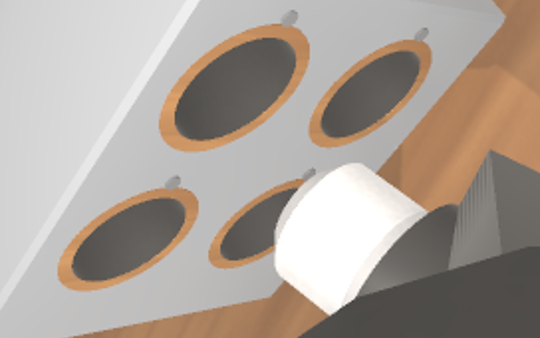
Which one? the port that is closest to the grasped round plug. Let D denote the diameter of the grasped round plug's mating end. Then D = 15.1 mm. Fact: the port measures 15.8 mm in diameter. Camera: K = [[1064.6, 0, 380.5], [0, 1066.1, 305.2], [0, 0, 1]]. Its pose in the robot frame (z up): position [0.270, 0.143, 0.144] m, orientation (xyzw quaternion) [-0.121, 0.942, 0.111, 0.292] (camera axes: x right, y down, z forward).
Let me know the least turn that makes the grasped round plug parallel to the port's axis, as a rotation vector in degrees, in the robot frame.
[3, 4, -15]
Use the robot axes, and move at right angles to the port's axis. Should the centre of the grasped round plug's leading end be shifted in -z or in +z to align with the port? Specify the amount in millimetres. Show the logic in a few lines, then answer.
Move right ≈ 1.4 mm, along [-0.47, -0.69, -0.54]
Move away from the camera ≈ -3.2 mm, along [0.31, 0.45, -0.84]
z: 1.4 × -0.54 + -3.2 × -0.84 = 1.9 mm
Final answer: 1.9 mm +z
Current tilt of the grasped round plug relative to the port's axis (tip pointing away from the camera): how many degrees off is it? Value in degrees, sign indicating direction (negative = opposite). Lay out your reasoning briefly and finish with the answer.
If it were straight, the grasped round plug would be seen about 68° from end-on
It's seen about 65° from end-on
Its back end leans 68 - 65 = 3° toward the camera, so its tip points away from the camera
Final answer: 3
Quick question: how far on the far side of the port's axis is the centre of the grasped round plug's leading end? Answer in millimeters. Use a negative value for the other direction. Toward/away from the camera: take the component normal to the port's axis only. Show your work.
Tip at [308, 210], port at [236, 90]
Gap along the axis ≈ 15.3 mm
Pushed straight in, it lands at [234, 109]
Its miss has a component of 14.4 px away from the camera
Scale that way ≈ 4.46 px/mm
Offset = 14.4 / 4.46 = 3.2 mm
Final answer: 3.2
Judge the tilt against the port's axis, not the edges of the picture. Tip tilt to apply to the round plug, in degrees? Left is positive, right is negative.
-15°
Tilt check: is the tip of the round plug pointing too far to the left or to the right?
left
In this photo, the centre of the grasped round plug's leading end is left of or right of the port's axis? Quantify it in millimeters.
1.4 mm left
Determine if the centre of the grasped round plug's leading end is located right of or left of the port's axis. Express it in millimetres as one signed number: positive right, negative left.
-1.4
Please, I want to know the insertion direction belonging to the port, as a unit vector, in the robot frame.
[0.83, -0.56, 0.00]
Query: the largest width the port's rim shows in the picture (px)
142
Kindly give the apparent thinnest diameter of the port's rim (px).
72
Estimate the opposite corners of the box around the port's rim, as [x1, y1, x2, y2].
[174, 37, 296, 140]
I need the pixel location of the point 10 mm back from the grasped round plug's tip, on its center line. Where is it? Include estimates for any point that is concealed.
[376, 262]
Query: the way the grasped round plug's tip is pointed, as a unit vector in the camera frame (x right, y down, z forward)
[-0.74, -0.58, 0.33]
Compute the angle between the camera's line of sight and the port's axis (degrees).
60
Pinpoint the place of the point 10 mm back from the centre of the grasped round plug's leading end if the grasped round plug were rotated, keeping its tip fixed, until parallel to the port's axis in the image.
[360, 280]
